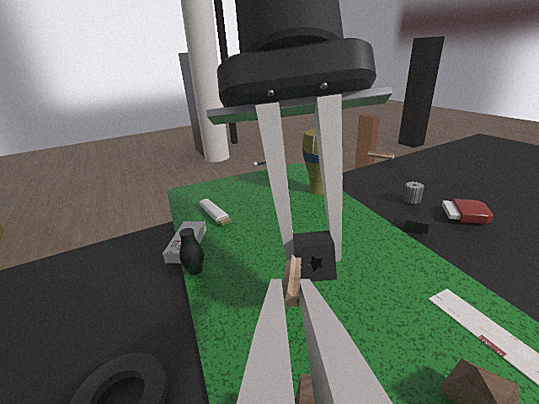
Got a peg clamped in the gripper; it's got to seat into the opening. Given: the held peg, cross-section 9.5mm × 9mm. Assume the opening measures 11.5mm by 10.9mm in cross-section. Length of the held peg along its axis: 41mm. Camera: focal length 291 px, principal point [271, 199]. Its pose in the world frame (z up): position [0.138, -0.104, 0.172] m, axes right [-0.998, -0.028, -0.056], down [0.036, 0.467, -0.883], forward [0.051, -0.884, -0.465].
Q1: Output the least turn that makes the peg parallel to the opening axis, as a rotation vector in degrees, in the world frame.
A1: [1, -1, 4]

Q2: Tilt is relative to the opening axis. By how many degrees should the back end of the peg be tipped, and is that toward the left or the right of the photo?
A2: 4°, toward the right.

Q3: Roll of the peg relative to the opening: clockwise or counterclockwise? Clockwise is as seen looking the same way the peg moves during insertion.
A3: clockwise

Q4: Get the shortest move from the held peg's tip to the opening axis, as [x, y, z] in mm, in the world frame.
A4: [-13.1, 0.9, -3.4]

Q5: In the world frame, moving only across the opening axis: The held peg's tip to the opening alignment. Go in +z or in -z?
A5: -z

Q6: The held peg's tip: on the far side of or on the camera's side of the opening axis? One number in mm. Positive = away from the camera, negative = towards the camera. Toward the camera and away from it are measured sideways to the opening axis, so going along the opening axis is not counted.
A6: -5.0
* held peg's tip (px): [294, 261]
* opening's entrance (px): [315, 263]
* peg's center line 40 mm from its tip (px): [290, 300]
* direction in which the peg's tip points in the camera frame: [0.12, -0.26, 0.96]
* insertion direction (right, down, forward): [0.05, -0.24, 0.97]
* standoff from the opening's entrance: 3.7 mm
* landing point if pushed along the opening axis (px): [294, 258]
